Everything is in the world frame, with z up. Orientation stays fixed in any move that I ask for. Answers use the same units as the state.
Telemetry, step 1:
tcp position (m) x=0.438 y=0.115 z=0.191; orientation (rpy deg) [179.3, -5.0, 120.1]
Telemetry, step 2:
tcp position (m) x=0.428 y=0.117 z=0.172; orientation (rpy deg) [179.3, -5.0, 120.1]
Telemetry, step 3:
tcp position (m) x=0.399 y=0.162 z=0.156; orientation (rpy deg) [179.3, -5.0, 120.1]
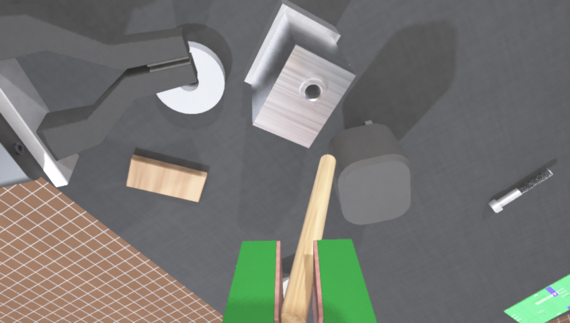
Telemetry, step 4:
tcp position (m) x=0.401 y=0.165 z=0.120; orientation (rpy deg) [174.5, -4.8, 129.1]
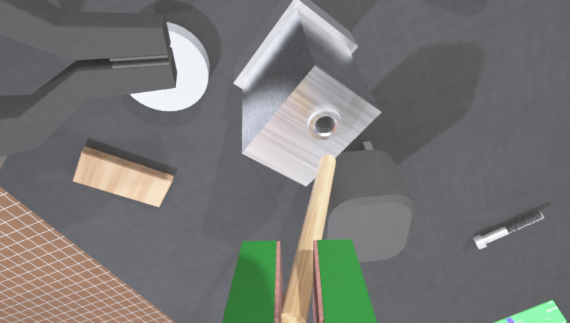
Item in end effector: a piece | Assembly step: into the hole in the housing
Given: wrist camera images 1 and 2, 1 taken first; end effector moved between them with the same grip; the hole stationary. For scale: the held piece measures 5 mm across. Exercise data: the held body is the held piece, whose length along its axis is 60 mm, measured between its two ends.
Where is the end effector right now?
x=0.401 y=0.165 z=0.120

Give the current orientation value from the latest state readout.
[174.5, -4.8, 129.1]
